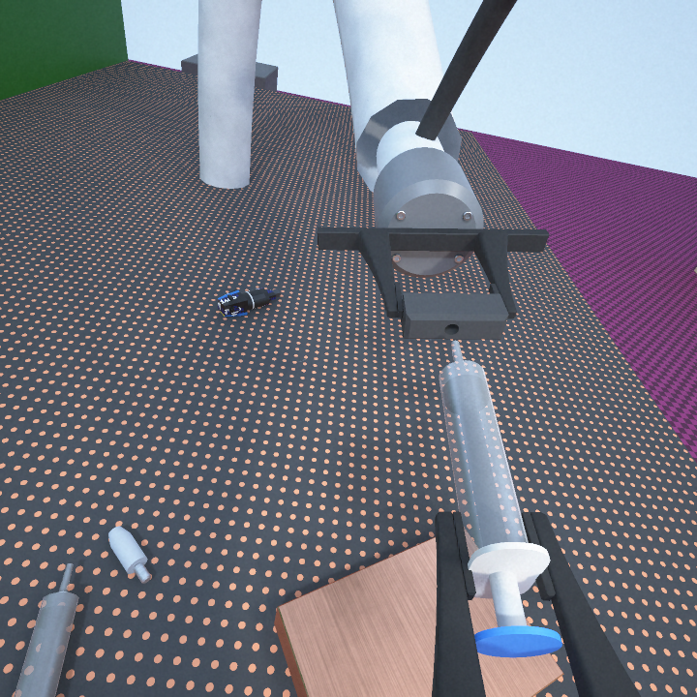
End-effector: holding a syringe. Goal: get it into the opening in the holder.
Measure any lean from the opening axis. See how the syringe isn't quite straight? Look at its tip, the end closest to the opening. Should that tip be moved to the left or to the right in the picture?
Left

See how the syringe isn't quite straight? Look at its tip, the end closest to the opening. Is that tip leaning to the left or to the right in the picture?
Right
